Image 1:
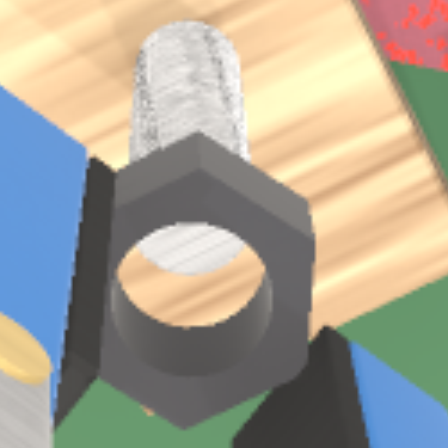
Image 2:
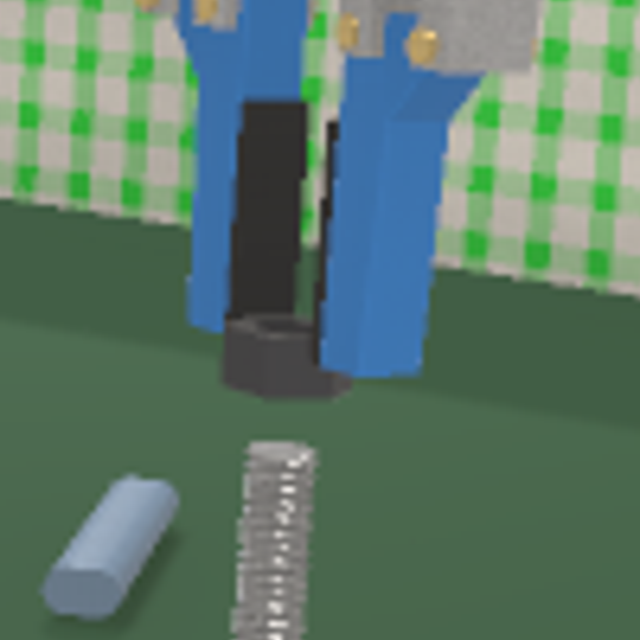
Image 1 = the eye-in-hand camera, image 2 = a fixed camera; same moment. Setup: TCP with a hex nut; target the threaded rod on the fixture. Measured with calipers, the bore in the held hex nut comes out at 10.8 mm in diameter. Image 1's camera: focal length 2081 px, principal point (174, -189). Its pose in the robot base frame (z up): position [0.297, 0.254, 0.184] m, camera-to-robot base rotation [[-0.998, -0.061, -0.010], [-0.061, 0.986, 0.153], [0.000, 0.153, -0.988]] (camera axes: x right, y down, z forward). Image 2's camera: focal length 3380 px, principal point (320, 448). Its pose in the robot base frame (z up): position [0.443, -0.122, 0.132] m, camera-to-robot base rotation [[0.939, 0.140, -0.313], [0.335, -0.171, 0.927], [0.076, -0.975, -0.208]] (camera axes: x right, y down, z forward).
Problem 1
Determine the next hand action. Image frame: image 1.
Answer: It's lined up and straight, so slide it straight on.
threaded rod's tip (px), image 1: (190, 215)
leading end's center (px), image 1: (190, 254)
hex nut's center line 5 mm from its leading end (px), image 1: (191, 281)
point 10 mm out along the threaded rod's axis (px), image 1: (191, 264)
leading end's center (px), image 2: (286, 388)
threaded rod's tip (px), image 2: (282, 448)
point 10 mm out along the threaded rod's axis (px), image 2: (287, 377)
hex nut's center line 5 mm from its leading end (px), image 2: (289, 353)
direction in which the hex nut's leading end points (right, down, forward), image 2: [-0.08, 0.98, 0.21]
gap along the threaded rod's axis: 8.5 mm
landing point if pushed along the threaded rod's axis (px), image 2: (282, 449)
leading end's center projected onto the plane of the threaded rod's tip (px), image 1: (189, 213)
